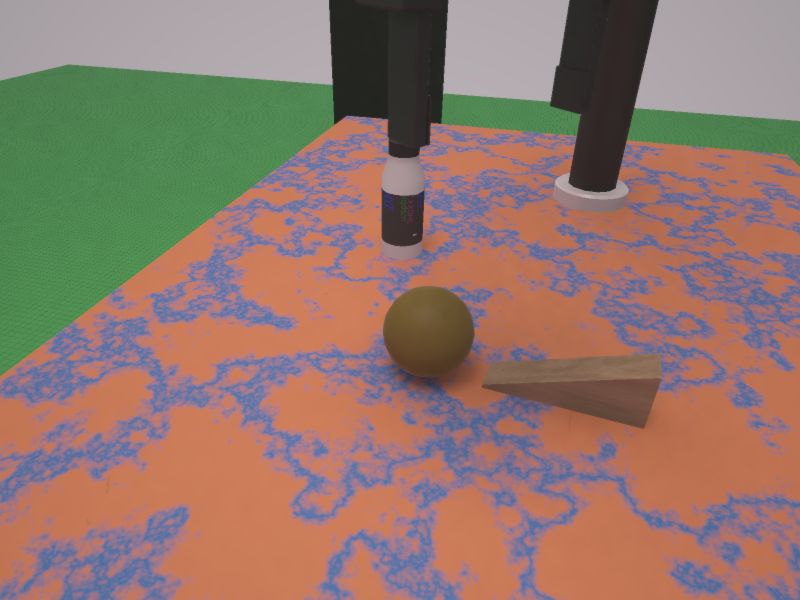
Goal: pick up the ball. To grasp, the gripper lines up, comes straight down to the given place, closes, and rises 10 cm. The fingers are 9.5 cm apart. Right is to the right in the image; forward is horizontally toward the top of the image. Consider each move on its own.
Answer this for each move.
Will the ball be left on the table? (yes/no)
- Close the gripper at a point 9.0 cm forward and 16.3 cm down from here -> yes
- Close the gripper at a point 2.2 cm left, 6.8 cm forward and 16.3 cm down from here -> no
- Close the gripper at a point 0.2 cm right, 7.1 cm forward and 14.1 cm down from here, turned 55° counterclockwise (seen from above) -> yes
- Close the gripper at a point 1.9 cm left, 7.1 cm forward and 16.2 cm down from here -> no
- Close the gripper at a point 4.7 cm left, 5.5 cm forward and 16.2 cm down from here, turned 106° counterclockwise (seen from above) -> yes
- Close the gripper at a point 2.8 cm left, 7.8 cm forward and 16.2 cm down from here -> no
